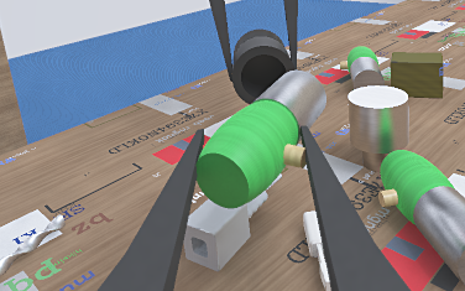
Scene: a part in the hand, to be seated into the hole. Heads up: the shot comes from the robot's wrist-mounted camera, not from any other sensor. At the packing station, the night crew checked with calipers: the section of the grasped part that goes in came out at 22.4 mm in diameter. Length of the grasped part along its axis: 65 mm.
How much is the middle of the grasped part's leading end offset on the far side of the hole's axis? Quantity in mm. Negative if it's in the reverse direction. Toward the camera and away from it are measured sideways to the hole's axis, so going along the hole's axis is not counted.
-1.6
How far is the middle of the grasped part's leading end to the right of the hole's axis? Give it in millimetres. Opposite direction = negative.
14.5
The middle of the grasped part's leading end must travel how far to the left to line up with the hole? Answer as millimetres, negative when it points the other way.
14.5
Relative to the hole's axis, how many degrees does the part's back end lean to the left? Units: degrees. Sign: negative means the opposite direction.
30
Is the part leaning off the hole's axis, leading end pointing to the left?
No
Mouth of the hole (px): (264, 77)
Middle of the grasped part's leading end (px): (301, 94)
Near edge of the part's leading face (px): (294, 70)
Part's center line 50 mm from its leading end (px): (245, 155)
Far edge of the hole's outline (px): (270, 98)
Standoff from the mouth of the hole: 48.7 mm
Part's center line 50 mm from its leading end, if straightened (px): (322, 142)
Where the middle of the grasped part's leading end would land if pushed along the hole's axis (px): (289, 66)
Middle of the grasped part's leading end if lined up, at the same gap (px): (269, 107)
